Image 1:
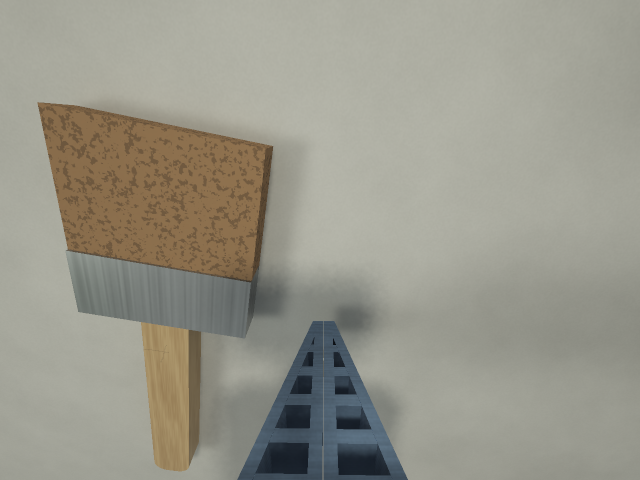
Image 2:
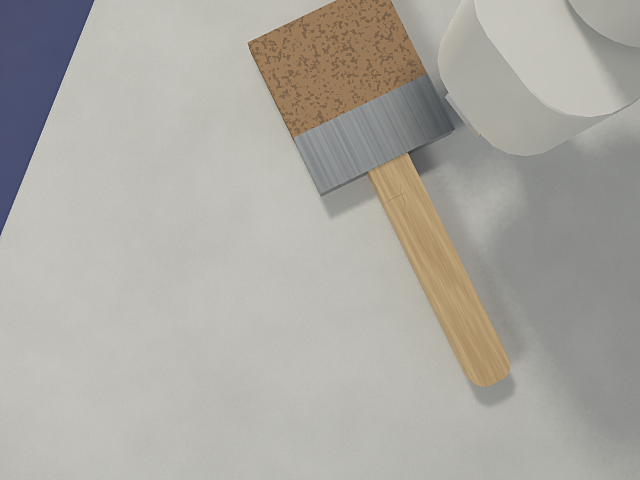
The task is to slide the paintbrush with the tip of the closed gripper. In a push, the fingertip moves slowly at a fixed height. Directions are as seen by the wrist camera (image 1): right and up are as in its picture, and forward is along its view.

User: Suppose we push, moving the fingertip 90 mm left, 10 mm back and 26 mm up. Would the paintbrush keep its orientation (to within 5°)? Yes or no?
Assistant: No

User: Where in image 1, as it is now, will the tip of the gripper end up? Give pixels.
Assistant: [78, 271]

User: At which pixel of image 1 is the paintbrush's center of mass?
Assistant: [172, 301]

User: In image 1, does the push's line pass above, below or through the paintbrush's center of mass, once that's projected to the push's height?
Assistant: Above it

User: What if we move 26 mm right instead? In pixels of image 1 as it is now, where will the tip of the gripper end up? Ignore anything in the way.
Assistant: [389, 334]
